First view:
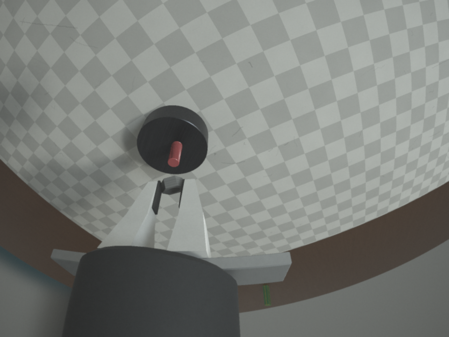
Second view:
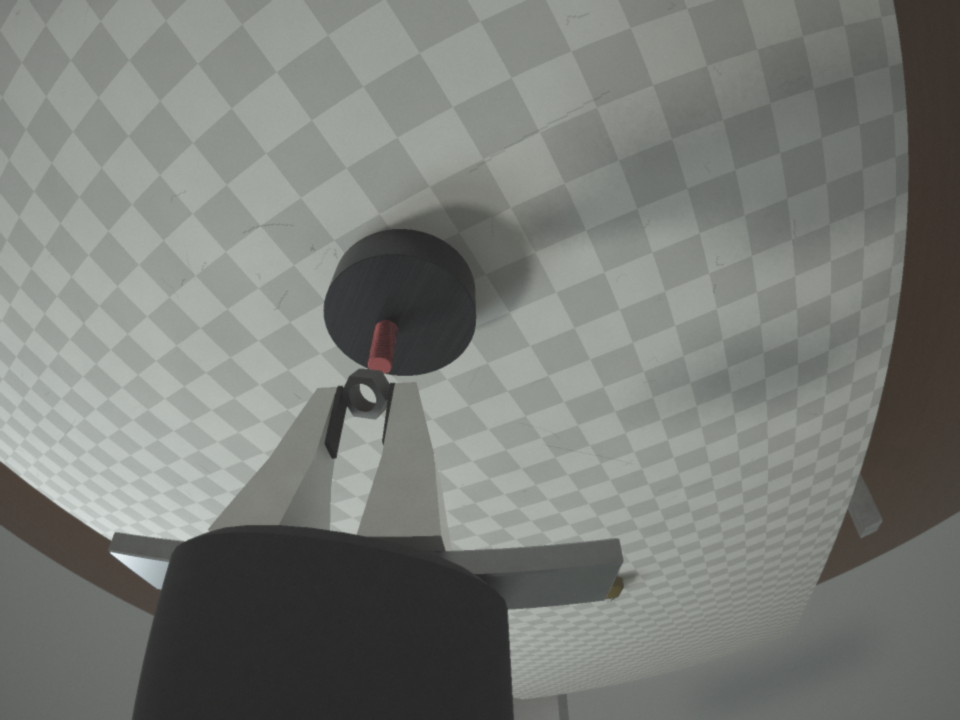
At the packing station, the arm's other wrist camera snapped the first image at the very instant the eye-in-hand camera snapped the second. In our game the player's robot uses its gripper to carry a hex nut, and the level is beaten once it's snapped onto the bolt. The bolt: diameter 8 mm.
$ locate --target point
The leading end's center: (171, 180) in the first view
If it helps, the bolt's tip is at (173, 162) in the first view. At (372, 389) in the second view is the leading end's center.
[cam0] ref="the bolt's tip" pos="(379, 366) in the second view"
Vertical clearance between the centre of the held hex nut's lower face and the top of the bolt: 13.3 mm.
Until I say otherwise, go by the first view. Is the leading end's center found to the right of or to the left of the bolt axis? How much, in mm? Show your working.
Leading end at (171, 180), bolt at (173, 162)
Gap along the axis ≈ 13.3 mm
Pushed straight on, it lands at (174, 166)
Its miss has a component of 1.4 px right
Scale that way ≈ 1.48 px/mm
Offset = 1.4 / 1.48 = 0.9 mm
=> right, 0.9 mm

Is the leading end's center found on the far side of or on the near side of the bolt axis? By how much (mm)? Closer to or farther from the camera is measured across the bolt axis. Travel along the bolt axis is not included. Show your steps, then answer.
The first view: leading end at (171, 180), bolt at (173, 162)
The second view: leading end at (372, 389), bolt at (379, 366)
Let g be the gap along the axis, d the offset away from the first view's camera, and s the offset to the right in the first view
s ≈ 1.0 mm
In the first view it looks 11.2 mm out along the axis: 0.68 g + 0.74 d = 11.2
In the second view it looks 7.1 mm out along the axis: 0.7 g - 0.71 d - 0.02 s = 7.1
Solving: g = 13.2 mm, d = 3.0 mm
=> far side, 3.0 mm

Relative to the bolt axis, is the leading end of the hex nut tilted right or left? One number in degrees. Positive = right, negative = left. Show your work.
Leading end at (171, 180)
10 mm back along its center line: (174, 195)
If it were straight, that would be at (169, 192)
The difference has a component of 6.0 px right
At about 1.63 px/mm, that's 6.0 / 1.63 = 3.7 mm
Its back end leans asin(3.7 / 10) = 22° that way, so its leading end points left
=> -22

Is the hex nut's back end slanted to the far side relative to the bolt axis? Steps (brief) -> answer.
Leading end at (171, 180)
10 mm back along its center line: (174, 195)
If it were straight, that would be at (169, 192)
The difference has a component of 3.0 px to the far side
At about 1.05 px/mm, that's 3.0 / 1.05 = 2.9 mm
Its back end leans asin(2.9 / 10) = 17° that way, so its leading end points to the near side
=> yes
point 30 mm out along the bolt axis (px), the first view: (166, 197)
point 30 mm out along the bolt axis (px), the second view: (367, 440)
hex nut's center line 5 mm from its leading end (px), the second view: (365, 395)
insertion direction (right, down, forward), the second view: [-0.03, -0.68, 0.73]
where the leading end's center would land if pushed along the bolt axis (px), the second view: (378, 358)
